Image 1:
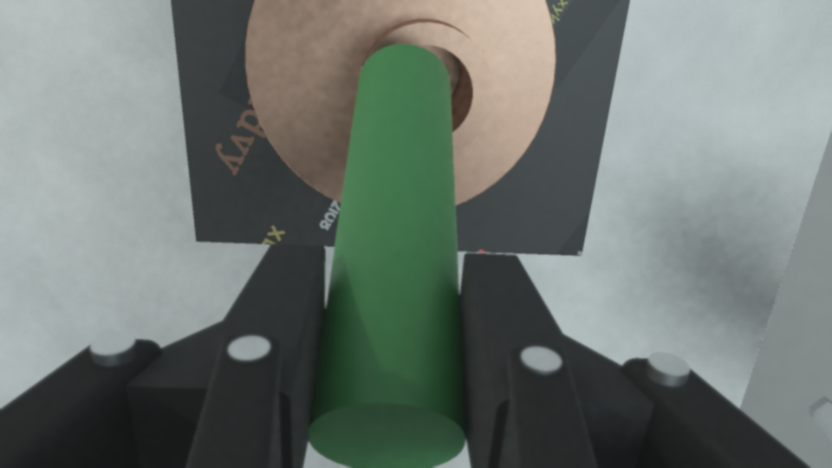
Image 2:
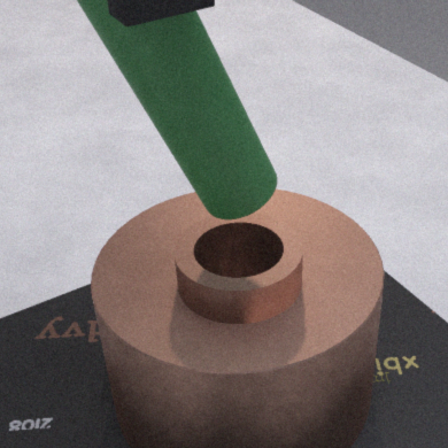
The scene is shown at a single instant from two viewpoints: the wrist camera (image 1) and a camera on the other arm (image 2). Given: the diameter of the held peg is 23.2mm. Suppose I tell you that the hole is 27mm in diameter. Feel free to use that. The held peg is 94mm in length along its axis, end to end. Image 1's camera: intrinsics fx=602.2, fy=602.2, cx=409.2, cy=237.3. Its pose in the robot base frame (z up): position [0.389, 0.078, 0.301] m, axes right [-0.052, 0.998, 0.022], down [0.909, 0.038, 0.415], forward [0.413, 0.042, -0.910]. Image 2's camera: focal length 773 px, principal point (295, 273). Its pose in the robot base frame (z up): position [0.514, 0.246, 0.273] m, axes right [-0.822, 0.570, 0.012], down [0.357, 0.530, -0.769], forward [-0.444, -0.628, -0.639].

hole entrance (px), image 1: (425, 94)
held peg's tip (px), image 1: (404, 86)
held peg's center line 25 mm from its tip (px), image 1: (401, 148)
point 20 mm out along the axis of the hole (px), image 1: (428, 110)
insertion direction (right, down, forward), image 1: [-0.02, -0.41, 0.91]
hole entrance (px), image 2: (238, 248)
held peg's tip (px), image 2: (240, 189)
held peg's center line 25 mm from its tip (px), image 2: (206, 127)
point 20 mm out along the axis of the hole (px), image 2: (236, 192)
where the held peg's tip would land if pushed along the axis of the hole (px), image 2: (242, 232)
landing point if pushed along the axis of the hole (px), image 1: (403, 75)
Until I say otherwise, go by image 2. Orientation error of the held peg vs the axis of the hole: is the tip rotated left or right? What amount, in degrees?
20° right
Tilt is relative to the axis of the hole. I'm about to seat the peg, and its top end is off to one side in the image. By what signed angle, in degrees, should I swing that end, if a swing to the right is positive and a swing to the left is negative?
20°
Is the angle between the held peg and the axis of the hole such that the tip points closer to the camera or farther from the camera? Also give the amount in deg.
11° farther
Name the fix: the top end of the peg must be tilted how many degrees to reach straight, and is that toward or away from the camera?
11 degrees away from the camera
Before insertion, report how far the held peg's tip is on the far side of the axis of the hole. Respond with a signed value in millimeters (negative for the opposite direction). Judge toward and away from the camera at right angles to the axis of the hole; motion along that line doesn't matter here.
8.0
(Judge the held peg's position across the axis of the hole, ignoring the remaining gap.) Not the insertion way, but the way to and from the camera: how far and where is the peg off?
8.0 mm too far from the camera
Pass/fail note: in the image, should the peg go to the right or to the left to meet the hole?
To the left
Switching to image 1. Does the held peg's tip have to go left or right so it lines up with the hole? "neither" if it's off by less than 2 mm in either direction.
right
